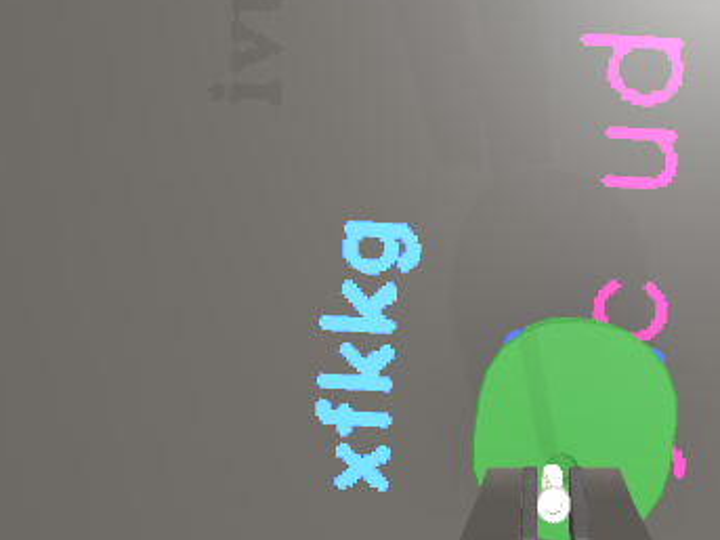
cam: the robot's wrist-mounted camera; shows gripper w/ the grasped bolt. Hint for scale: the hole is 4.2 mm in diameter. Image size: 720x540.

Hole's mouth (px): (561,469)
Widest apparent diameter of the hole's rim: 26 px
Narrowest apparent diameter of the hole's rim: 25 px
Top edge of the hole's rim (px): (562,456)
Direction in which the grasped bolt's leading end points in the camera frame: [0.00, -0.07, 1.00]
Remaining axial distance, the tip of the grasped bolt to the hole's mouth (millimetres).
Hard to tell when looking along the axis: roughly 0 to 5 mm. A look from the side would settle it.
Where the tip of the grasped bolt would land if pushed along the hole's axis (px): (551,470)
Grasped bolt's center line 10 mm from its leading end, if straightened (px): (552,489)
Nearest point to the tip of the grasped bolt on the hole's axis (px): (562,472)
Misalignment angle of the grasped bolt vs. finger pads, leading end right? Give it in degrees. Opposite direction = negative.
0
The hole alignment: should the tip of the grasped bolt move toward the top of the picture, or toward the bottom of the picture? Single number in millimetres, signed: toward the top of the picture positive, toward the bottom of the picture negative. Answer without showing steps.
0.1
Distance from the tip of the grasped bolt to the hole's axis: 1.6 mm
